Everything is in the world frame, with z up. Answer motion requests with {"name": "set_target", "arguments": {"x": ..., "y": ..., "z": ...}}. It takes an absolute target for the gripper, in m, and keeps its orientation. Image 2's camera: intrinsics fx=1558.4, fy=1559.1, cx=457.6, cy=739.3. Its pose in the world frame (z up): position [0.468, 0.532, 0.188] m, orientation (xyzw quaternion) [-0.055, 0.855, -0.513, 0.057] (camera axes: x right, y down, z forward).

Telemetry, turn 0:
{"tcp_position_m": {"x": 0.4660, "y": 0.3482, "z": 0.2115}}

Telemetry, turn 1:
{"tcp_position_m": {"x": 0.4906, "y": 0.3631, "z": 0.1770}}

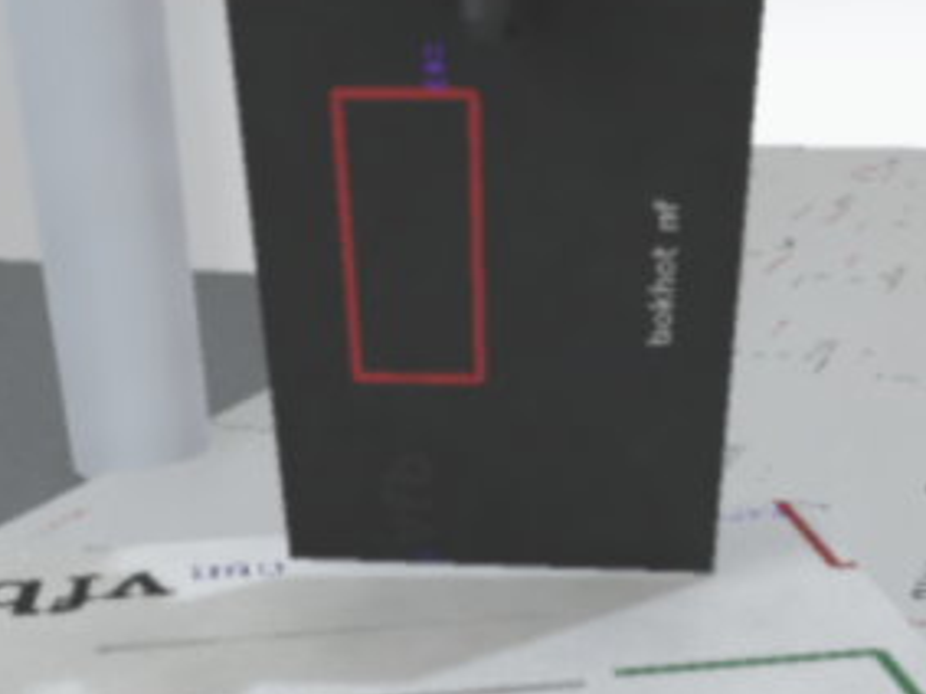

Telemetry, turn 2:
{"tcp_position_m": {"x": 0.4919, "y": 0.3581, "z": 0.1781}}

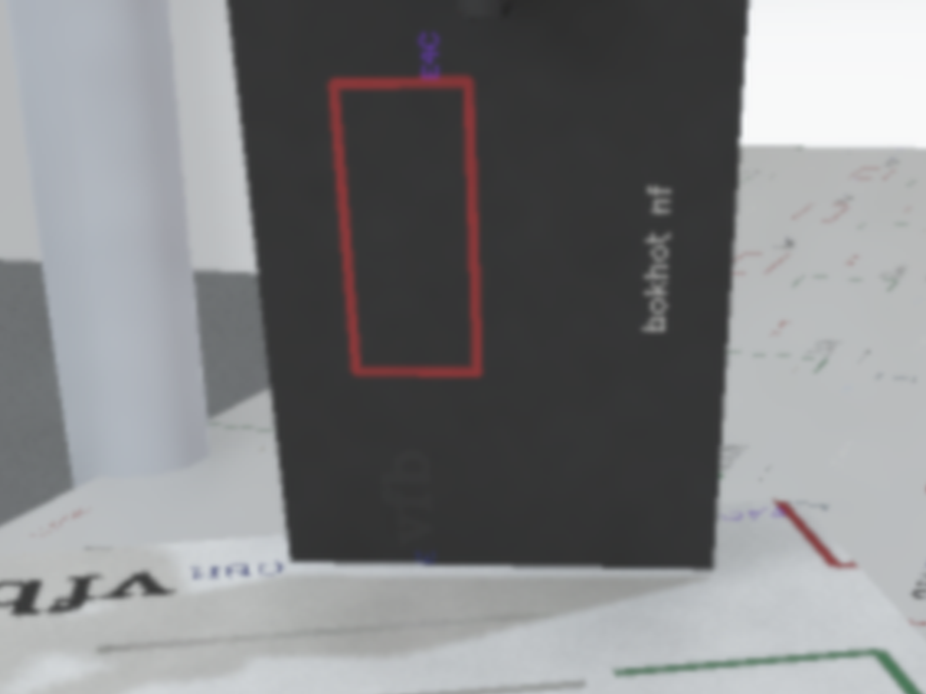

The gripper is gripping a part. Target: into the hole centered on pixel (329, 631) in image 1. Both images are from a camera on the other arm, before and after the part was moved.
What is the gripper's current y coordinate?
0.3581
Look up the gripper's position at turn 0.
{"x": 0.4660, "y": 0.3482, "z": 0.2115}
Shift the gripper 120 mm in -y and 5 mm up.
{"name": "set_target", "arguments": {"x": 0.4919, "y": 0.2381, "z": 0.1831}}
